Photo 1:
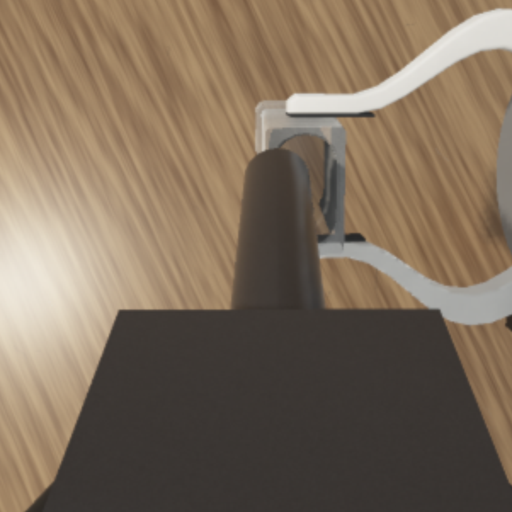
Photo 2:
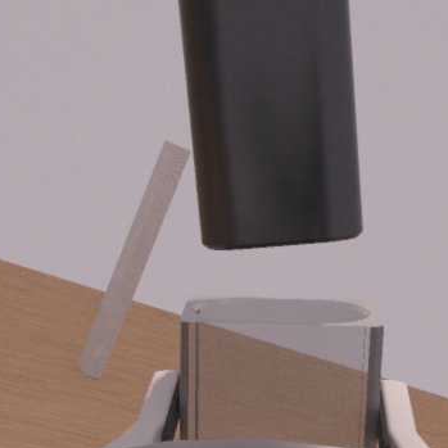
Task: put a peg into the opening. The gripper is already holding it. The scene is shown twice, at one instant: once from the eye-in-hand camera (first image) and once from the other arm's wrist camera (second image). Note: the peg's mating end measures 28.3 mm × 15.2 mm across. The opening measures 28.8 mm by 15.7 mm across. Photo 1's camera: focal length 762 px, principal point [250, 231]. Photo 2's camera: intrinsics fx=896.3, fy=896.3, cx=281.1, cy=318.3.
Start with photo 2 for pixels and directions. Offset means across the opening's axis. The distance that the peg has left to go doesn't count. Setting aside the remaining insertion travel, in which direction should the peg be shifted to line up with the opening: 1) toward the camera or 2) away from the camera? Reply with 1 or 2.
1

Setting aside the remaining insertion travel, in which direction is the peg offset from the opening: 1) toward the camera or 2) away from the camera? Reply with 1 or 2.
2

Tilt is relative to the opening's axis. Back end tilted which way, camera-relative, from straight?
Away from the camera.

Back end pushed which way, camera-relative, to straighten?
Toward the camera.

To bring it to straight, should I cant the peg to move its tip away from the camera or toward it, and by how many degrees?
Tip away from the camera, 2°

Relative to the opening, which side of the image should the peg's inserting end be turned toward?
Left
